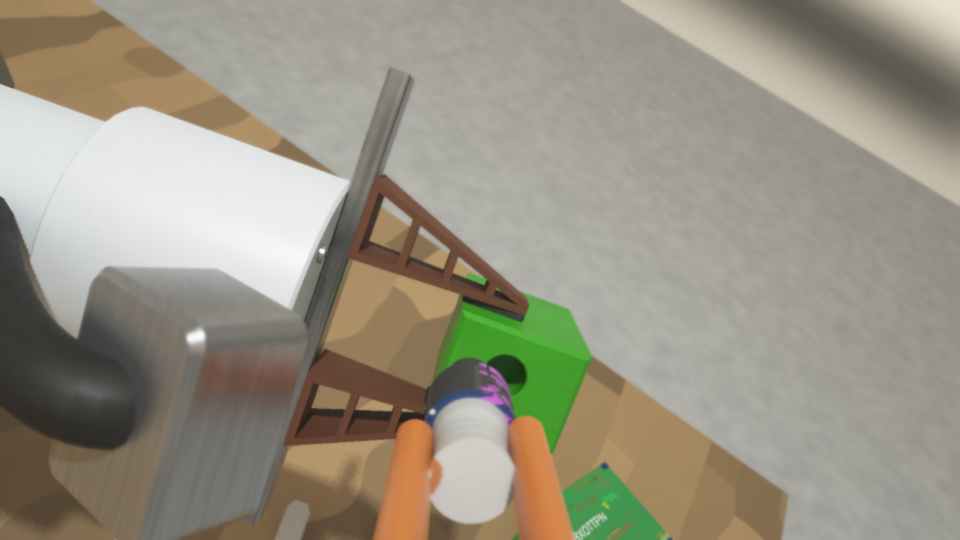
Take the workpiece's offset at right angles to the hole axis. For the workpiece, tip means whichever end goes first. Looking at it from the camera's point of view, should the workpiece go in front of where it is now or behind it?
behind

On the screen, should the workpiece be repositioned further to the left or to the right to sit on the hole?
It should be repositioned further to the right.

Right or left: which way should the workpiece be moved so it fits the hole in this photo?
right

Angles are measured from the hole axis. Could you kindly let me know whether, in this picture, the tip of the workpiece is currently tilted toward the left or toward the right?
The tip is tilted toward the left.

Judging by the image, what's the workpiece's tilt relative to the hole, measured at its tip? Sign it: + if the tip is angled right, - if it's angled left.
-2°

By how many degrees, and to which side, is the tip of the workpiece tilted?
2° to the left
